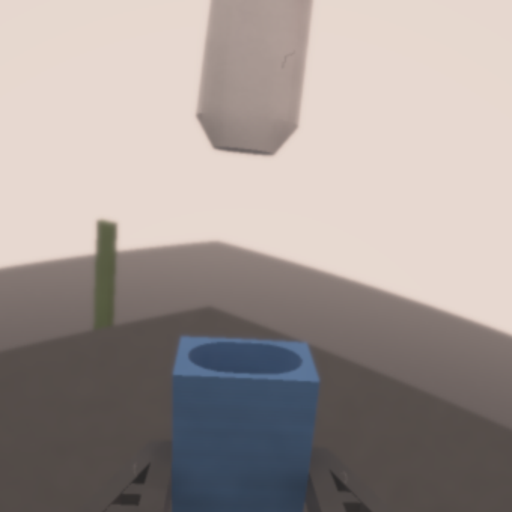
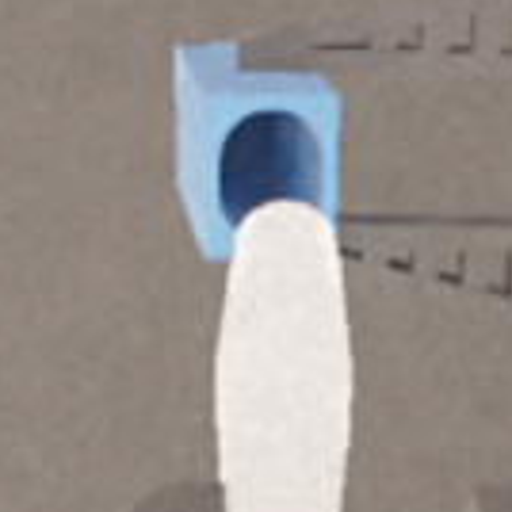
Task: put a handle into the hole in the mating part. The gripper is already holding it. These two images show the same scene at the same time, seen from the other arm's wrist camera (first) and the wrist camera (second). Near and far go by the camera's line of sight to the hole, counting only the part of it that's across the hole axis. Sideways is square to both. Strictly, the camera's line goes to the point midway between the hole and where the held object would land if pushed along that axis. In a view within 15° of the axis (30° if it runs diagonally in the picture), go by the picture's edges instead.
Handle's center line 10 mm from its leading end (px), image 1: (252, 76)
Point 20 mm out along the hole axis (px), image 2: (299, 223)
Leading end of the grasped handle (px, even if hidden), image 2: (285, 261)
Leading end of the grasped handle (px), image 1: (243, 151)
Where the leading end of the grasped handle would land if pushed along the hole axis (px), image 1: (232, 350)
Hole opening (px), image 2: (270, 176)
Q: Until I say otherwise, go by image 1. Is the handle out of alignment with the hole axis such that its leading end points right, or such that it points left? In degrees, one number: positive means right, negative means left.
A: -3
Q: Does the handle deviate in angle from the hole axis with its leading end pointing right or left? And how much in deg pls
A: Left, 3°
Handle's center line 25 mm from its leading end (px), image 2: (284, 333)
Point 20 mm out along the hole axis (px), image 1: (254, 209)
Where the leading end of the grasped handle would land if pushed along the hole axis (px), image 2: (248, 192)
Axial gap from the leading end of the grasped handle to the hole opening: 27.2 mm
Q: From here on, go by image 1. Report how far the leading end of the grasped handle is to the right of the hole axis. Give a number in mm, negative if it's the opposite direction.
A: -1.8
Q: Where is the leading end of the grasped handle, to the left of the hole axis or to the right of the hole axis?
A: Left
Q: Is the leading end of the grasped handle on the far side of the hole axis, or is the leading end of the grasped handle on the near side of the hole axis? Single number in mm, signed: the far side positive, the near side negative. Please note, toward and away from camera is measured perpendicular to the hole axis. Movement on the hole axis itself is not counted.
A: 2.4
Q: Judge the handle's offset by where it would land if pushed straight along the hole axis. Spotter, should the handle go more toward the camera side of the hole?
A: Yes
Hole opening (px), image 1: (245, 357)
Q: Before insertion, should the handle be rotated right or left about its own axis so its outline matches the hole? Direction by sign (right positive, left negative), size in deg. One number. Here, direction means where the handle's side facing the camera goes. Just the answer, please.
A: 0
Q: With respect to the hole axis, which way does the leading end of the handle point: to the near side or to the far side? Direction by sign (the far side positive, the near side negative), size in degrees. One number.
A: -9
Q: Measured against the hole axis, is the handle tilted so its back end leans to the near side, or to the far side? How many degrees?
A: Far side, 9°
